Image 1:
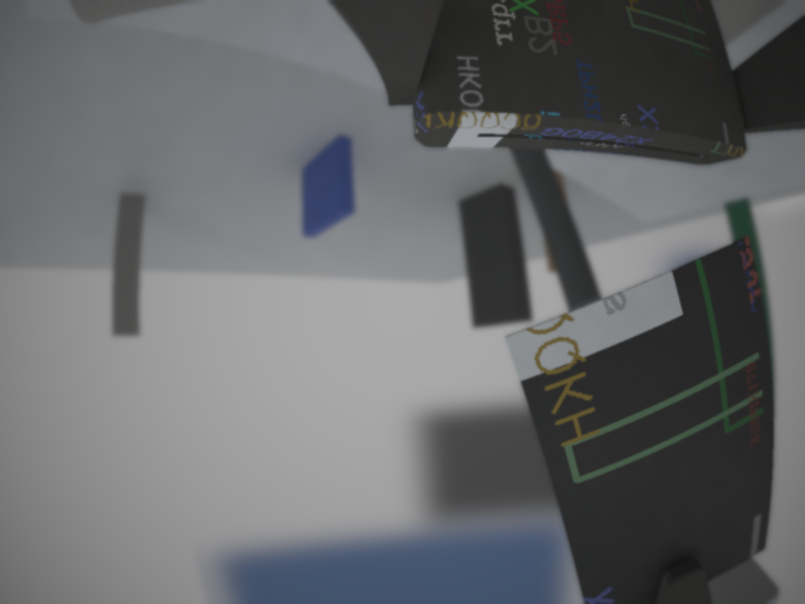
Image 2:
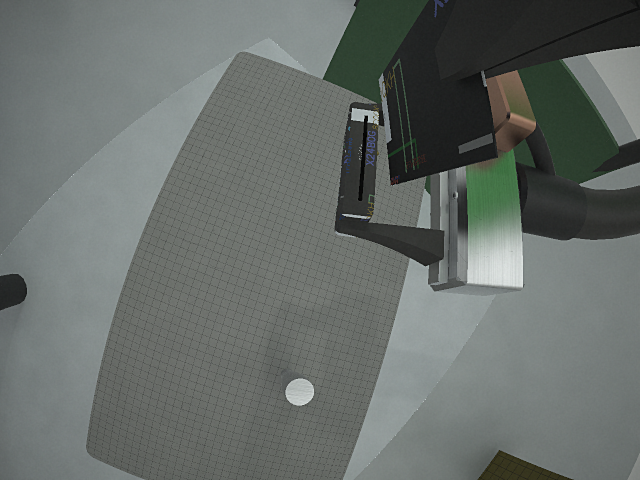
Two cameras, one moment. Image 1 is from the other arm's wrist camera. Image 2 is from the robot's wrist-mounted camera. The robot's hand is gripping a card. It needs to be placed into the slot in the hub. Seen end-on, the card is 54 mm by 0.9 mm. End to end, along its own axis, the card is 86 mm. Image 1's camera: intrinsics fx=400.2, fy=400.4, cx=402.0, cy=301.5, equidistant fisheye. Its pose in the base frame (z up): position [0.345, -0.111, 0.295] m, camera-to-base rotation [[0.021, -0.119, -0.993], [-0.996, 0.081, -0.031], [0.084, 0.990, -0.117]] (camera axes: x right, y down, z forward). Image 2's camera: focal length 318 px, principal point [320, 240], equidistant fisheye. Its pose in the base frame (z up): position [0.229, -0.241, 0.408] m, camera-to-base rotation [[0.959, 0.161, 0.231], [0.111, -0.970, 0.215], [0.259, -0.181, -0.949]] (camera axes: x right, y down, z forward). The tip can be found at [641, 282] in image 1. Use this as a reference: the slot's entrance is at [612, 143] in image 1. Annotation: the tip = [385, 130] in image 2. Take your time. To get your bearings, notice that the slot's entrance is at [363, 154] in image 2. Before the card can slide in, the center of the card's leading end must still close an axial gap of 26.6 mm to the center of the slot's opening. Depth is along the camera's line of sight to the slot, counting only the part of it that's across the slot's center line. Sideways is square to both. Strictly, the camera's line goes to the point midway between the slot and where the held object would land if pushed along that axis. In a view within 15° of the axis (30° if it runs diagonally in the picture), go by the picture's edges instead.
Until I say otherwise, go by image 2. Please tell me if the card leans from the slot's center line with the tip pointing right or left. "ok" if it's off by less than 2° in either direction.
Left
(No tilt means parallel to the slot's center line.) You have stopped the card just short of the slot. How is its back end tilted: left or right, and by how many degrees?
Right, 8°
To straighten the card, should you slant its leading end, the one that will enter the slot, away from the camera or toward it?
toward
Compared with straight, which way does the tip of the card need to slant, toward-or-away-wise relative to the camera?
Toward the camera
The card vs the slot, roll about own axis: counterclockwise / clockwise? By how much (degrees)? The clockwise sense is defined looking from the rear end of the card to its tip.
Counterclockwise, 12°
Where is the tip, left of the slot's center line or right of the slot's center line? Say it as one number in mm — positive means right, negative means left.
+6.8
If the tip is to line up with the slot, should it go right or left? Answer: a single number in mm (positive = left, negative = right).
+6.8
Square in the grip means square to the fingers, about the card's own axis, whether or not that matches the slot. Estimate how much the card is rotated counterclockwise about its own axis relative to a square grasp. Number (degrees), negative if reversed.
0
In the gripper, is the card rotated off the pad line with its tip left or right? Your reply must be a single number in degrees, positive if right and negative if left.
0
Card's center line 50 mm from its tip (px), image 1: [681, 499]
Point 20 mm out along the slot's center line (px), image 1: [620, 245]
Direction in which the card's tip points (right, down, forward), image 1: [-0.37, -0.93, -0.05]
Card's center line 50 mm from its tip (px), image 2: [424, 95]
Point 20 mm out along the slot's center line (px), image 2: [369, 135]
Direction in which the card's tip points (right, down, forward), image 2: [-0.06, -0.09, 0.99]
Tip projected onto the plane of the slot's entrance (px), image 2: [376, 156]
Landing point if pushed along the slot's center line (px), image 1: [632, 134]
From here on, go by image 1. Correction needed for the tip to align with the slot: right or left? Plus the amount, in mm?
Left, 4.0 mm
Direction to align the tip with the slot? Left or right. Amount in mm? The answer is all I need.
Left, 4.0 mm
